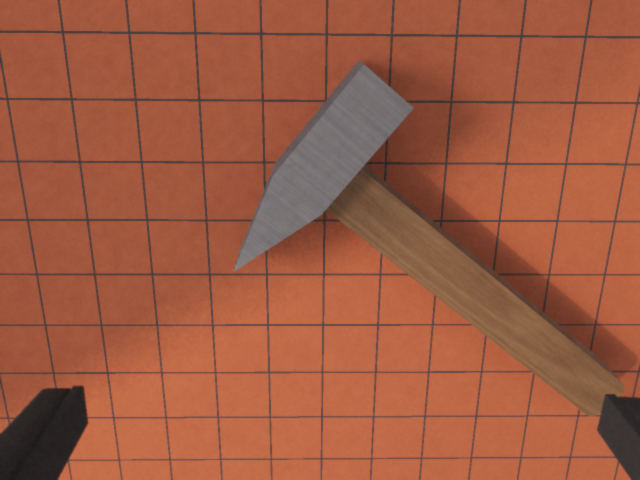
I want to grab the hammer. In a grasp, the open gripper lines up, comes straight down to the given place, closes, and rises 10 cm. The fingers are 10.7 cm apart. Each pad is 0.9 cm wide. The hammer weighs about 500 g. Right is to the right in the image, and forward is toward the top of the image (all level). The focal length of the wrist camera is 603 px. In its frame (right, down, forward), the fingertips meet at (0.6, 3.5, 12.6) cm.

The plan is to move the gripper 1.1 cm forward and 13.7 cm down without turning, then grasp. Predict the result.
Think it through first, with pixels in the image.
Open fingertips: (196, 180) and (454, 187)
Their height above the table: 3.1 cm
Way in: clear.
Between the pads: nothing. They close 0.4 cm short of it.
Answer: The fingers miss it, and close on air.

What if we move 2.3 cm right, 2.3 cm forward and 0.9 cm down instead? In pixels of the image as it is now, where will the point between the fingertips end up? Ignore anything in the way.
(453, 286)

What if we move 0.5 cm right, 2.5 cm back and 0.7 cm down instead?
(366, 479)

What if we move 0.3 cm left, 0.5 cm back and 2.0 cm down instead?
(328, 374)

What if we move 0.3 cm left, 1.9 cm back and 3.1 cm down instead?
(328, 397)

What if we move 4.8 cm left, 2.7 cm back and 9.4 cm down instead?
(201, 315)

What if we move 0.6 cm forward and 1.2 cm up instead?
(351, 422)
